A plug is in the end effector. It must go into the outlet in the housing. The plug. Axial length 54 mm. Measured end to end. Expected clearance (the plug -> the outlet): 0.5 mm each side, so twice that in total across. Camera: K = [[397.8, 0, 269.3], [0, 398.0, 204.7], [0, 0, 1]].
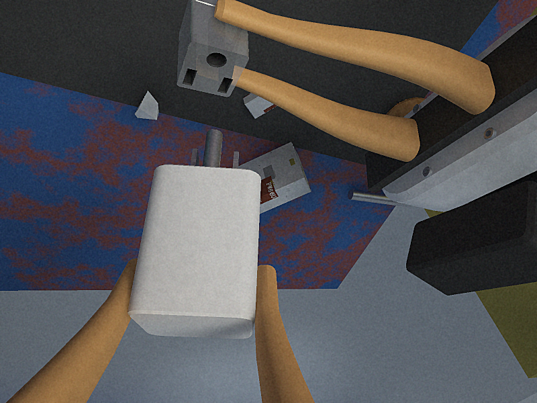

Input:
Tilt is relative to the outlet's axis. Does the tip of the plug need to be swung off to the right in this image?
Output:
No.
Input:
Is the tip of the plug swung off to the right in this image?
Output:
Yes.
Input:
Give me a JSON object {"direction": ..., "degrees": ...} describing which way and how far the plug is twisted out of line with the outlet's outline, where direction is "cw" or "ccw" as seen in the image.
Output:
{"direction": "ccw", "degrees": 19}
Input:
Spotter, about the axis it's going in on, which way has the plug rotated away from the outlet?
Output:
Counterclockwise
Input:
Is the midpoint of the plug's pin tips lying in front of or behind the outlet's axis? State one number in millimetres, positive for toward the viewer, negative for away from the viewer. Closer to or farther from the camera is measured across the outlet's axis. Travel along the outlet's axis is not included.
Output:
2.5
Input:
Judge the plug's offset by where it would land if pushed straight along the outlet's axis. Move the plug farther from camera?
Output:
Yes
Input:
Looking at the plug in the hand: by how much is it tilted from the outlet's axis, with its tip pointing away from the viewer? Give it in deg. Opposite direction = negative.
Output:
4
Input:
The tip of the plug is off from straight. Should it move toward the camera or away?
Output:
toward
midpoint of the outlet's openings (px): (211, 71)
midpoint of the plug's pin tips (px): (215, 145)
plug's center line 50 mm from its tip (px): (197, 310)
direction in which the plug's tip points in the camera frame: [0.03, -0.88, 0.47]
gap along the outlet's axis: 30.4 mm
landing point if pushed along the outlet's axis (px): (215, 66)
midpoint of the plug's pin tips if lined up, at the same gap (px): (211, 149)
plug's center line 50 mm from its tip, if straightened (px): (215, 313)
